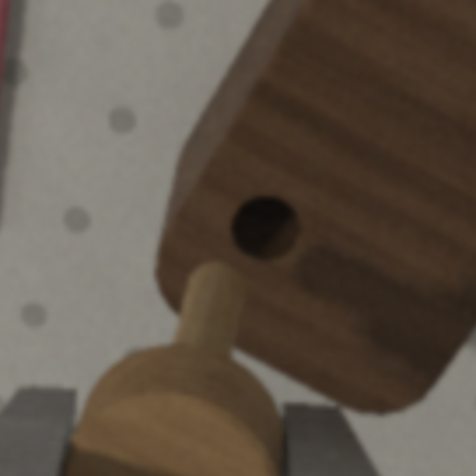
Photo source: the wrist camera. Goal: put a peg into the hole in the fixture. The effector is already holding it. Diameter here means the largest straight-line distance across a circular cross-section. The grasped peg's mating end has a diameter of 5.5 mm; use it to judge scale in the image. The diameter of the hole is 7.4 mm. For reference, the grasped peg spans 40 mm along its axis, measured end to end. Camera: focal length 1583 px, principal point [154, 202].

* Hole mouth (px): [266, 228]
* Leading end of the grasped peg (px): [216, 288]
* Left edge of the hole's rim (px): [231, 225]
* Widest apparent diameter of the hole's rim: 69 px
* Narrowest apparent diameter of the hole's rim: 64 px
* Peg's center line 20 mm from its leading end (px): [195, 377]
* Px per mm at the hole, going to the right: 9.3
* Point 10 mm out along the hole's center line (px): [264, 263]
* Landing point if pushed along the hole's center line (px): [223, 229]

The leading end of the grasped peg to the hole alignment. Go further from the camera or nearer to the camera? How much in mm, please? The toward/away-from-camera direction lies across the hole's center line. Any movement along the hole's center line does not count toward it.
Nearer, 0.5 mm

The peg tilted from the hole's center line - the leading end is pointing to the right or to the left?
Right

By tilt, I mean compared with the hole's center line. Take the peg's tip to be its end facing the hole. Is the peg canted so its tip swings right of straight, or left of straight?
Right

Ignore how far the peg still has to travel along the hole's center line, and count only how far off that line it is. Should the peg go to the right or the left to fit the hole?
It should go to the right.

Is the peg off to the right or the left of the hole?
It's off to the left.

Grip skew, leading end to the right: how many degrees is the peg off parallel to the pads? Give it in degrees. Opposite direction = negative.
4.8
